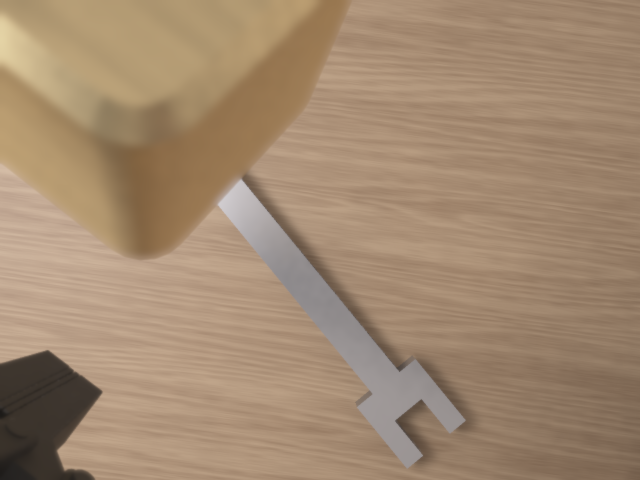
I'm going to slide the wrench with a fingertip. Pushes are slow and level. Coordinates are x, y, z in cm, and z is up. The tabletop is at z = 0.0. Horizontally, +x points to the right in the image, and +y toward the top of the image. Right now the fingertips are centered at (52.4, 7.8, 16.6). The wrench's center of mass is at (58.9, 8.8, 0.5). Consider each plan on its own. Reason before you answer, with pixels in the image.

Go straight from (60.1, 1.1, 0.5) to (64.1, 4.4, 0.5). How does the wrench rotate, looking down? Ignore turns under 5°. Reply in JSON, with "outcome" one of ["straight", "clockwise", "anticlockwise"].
Center of mass: (317, 298)
Path: (340, 445) to (418, 381)
Looking along the push, its line passes 6.7 cm right of the center of mass.
Pushing on the right turns it counterclockwise.
Answer: {"outcome": "anticlockwise"}

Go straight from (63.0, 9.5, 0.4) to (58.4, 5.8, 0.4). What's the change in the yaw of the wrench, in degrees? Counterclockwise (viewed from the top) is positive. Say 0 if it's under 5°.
Center of mass: (317, 298)
Path: (396, 284) to (309, 355)
Looking along the push, its line passes 2.1 cm left of the center of mass.
Pushing on the left turns it clockwise.
Answer: -20

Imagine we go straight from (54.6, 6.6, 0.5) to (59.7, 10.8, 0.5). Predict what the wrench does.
Center of mass: (317, 298)
Path: (236, 340) to (334, 259)
Looking along the push, its line passes 1.0 cm left of the center of mass.
Pushing on the left turns it clockwise.
Answer: It slides, and turns clockwise by about 20° (seen from above).

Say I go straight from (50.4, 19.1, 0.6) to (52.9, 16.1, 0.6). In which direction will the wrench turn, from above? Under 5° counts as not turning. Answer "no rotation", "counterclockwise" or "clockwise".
Center of mass: (317, 298)
Path: (155, 101) to (202, 158)
The line of the push goes through the center of mass.
That leaves almost no lever to turn it.
Answer: no rotation

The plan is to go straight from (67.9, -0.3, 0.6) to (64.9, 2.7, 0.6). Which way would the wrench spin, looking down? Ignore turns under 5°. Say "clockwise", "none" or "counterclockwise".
Center of mass: (317, 298)
Path: (491, 473) to (433, 414)
The line of the push goes through the center of mass.
That leaves almost no lever to turn it.
Answer: none

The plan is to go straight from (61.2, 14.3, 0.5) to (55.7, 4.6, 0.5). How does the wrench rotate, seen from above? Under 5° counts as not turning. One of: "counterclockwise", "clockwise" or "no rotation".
Center of mass: (317, 298)
Path: (362, 193) to (256, 379)
Looking along the push, its line passes 0.7 cm right of the center of mass.
Pushing on the right turns it counterclockwise.
Answer: counterclockwise
